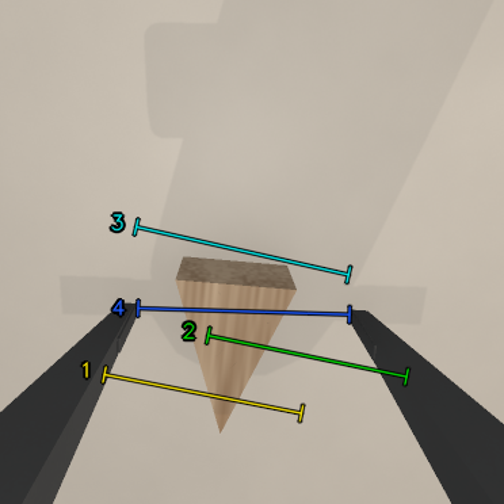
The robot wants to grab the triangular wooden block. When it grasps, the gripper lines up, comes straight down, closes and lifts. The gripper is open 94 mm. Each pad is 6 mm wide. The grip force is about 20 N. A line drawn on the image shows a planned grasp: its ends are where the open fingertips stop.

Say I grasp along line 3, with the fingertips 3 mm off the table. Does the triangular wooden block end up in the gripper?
No.
